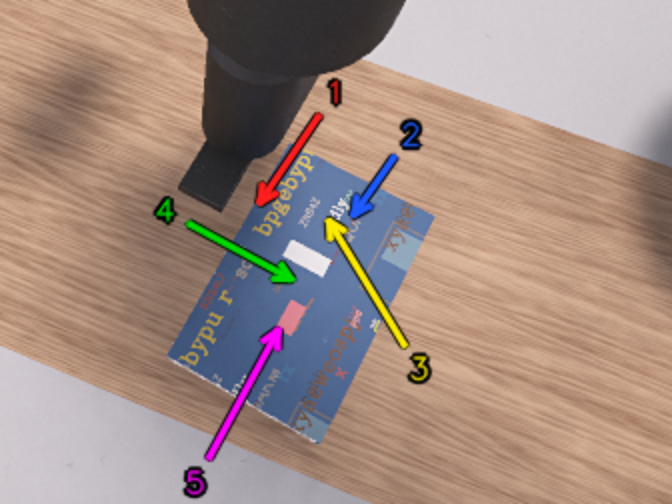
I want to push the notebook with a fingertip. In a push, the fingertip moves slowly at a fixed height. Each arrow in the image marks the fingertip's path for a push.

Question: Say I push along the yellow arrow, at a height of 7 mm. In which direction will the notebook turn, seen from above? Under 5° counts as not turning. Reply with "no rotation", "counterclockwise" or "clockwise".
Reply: counterclockwise
